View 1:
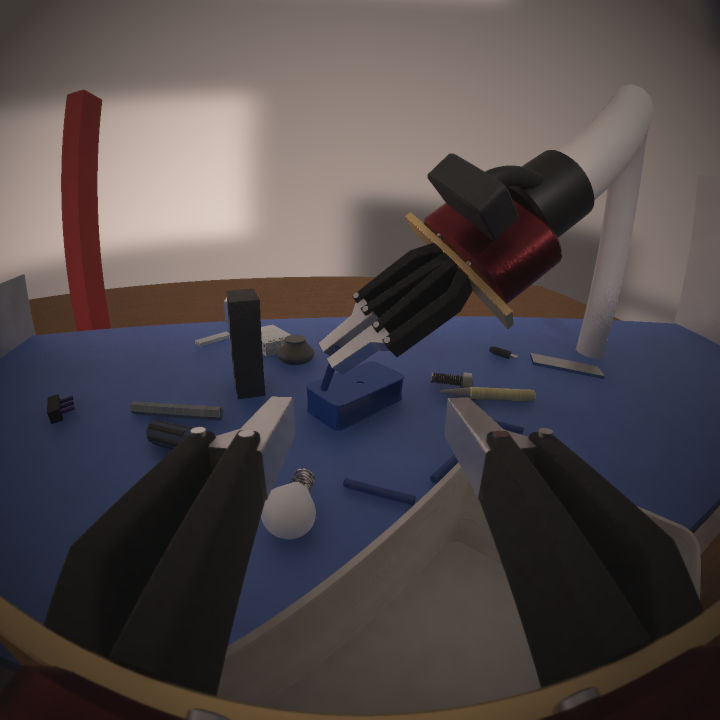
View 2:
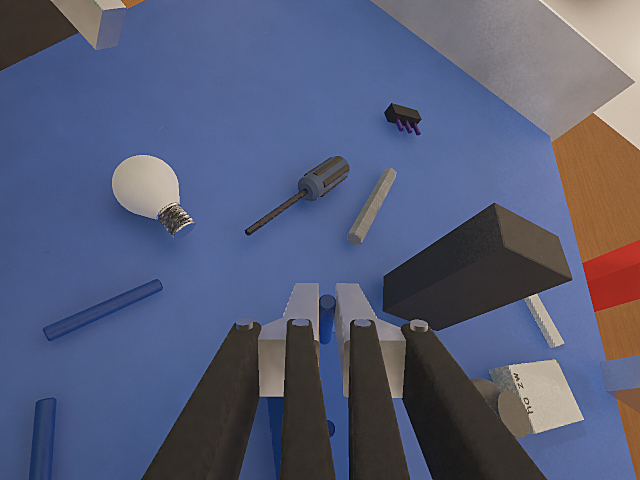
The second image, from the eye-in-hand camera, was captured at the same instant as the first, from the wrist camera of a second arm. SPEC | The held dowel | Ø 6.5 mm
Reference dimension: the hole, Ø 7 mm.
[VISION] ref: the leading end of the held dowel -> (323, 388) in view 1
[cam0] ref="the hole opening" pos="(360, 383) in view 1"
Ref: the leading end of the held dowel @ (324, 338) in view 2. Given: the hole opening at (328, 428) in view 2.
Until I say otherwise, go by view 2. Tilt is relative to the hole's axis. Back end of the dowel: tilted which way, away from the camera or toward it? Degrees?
Toward the camera, 24.9°
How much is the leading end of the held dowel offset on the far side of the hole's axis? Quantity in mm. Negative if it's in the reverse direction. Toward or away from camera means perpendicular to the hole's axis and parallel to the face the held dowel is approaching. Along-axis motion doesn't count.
8.7
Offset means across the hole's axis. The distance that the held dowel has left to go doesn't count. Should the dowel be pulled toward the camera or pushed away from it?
pulled
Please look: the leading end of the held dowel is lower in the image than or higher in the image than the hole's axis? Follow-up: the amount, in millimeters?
Higher, 37.9 mm
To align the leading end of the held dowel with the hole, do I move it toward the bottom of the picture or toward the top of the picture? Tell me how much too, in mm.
Down, 37.9 mm
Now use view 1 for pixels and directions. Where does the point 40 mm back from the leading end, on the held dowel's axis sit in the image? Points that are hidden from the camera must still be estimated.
(335, 356)
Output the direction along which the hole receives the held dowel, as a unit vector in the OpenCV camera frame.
[-0.05, 0.91, 0.41]
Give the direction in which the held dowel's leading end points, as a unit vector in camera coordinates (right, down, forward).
[-0.28, 0.66, 0.70]
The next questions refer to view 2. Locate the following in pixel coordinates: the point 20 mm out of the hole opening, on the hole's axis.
(351, 426)
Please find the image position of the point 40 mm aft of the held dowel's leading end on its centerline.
(326, 310)
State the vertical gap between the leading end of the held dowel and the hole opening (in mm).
5.9 mm
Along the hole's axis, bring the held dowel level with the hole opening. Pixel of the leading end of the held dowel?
(319, 341)
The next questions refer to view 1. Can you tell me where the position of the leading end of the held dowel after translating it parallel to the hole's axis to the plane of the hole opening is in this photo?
(323, 394)
